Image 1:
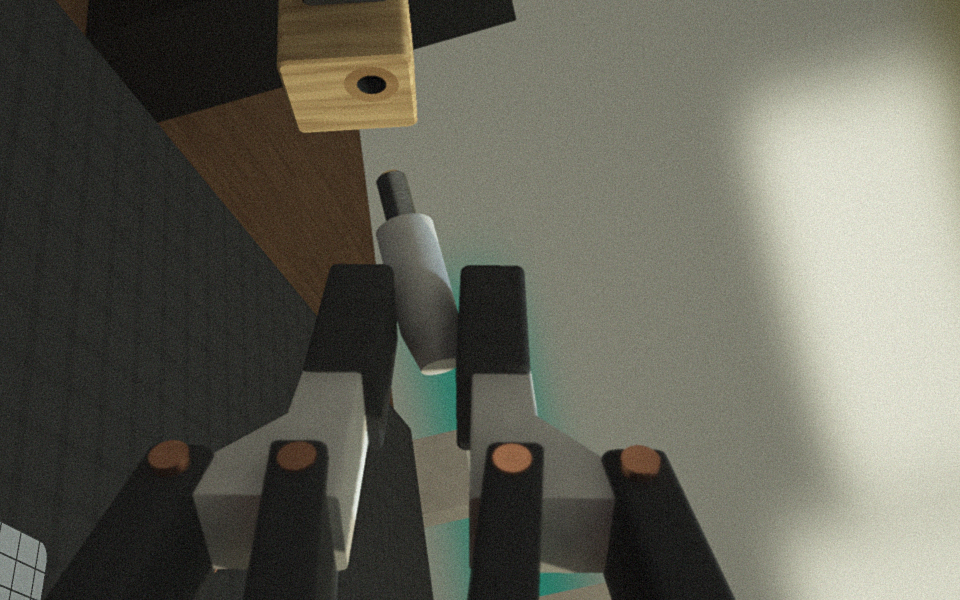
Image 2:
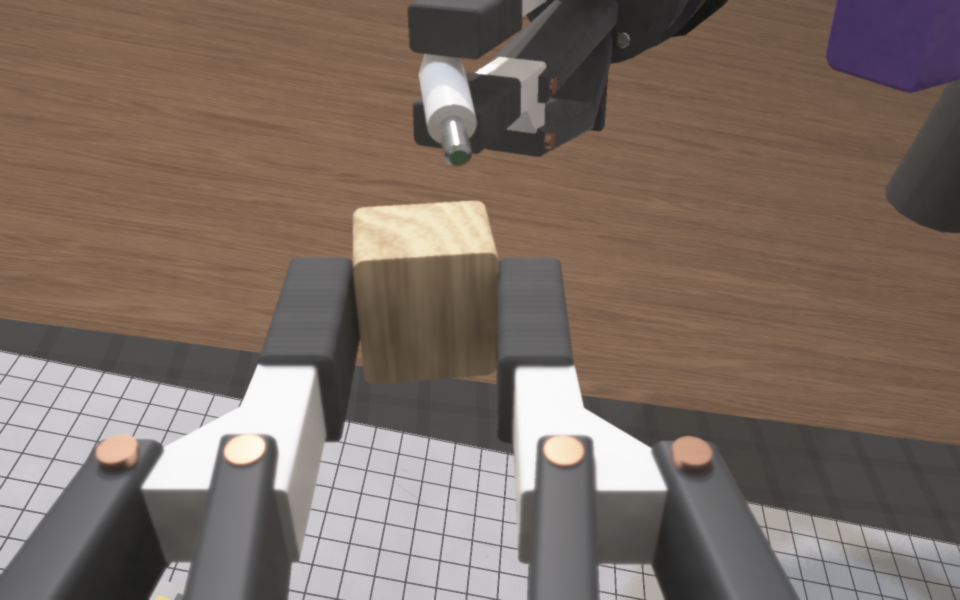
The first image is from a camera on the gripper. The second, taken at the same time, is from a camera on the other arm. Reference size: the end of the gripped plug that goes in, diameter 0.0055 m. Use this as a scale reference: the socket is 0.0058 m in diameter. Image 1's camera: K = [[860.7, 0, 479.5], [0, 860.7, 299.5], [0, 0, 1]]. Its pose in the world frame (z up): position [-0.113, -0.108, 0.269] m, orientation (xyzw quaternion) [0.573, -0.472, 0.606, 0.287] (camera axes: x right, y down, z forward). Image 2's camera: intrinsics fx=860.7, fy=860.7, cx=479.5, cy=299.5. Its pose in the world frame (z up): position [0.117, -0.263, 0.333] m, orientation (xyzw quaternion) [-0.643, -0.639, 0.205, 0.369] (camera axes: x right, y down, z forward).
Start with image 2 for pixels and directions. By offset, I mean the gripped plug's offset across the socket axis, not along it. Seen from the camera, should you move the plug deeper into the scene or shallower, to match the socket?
Deeper

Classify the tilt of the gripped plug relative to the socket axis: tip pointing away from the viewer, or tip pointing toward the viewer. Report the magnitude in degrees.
away, 10.8°

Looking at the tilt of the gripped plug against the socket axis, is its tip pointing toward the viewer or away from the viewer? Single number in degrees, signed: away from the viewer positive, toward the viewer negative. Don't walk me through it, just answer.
10.8

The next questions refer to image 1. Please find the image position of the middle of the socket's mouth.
x=371, y=84

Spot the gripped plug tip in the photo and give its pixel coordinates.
x=390, y=175

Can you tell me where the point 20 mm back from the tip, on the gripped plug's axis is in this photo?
x=416, y=274

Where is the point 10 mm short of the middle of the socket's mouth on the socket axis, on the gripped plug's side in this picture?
x=372, y=127

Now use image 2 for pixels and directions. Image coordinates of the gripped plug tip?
x=458, y=158

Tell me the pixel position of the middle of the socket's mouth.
x=441, y=241

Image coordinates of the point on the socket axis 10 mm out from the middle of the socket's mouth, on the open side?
x=436, y=212

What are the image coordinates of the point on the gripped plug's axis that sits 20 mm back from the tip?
x=447, y=99

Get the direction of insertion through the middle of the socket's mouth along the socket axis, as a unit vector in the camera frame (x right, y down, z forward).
[0.12, 0.59, -0.80]

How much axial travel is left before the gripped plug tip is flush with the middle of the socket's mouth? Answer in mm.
25 mm

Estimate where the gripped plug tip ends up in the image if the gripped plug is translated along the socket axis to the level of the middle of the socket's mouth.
x=473, y=223

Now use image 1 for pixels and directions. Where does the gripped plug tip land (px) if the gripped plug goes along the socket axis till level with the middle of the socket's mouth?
x=385, y=64
